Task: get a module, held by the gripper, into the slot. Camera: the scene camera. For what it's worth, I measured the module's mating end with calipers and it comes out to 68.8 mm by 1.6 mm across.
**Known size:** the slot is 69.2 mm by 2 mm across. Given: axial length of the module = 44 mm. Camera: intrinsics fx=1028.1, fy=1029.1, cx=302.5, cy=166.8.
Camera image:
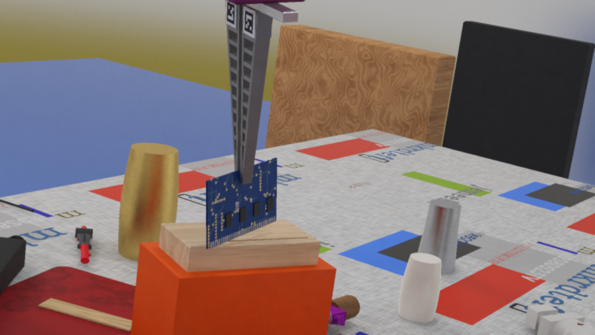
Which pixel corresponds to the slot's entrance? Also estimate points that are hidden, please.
(262, 239)

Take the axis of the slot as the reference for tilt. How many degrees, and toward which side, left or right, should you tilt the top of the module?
6 degrees, right

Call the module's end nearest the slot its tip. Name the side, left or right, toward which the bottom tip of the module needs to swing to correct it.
left

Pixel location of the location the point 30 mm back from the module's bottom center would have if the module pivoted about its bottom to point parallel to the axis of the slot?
(248, 190)

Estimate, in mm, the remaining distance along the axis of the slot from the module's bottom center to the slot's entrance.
3.9 mm

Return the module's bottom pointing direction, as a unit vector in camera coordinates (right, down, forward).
[-0.02, 0.96, 0.29]

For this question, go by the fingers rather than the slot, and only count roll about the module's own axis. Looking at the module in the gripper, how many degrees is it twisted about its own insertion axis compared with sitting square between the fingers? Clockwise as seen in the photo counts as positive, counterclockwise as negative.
-27°

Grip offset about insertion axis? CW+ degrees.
-27°

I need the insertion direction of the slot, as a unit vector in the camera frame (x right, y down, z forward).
[-0.13, 0.96, 0.23]

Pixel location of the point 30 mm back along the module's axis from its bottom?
(242, 190)

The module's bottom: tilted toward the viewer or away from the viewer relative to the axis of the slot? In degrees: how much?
Away, 3 deg

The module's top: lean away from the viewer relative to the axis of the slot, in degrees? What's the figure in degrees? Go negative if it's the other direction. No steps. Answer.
-3

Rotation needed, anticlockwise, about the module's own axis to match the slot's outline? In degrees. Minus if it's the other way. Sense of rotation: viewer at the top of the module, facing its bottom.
-24

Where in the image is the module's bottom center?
(242, 234)

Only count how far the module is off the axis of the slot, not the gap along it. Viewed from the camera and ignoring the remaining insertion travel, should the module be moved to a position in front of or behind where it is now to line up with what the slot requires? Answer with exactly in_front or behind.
behind

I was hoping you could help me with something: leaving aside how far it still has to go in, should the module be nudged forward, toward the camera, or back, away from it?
back

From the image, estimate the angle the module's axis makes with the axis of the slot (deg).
7 deg
